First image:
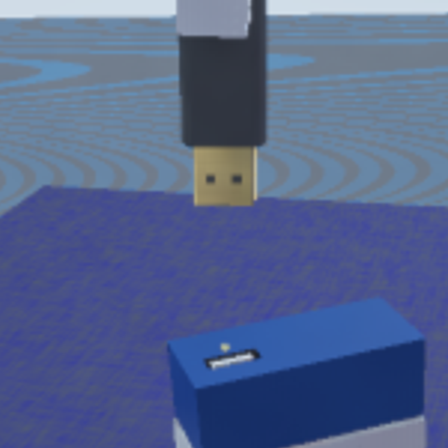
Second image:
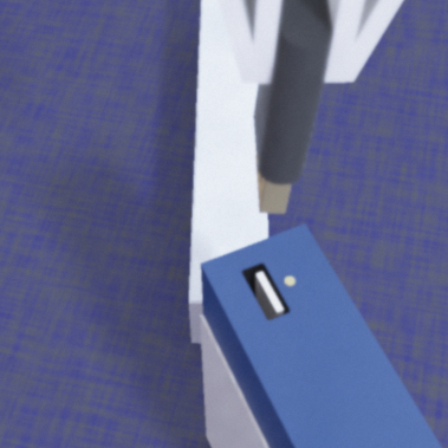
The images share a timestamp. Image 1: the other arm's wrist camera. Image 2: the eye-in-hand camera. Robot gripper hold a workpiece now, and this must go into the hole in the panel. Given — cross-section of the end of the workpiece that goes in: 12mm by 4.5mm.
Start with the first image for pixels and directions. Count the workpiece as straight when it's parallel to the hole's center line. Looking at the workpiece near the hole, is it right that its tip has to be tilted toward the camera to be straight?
No

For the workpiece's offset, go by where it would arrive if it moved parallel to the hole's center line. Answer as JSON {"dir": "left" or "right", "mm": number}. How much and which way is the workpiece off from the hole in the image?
{"dir": "right", "mm": 1}

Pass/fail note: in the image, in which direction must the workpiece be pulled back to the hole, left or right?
Left

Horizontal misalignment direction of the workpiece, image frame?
right

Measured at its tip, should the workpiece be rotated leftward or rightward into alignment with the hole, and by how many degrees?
Rightward, 3°
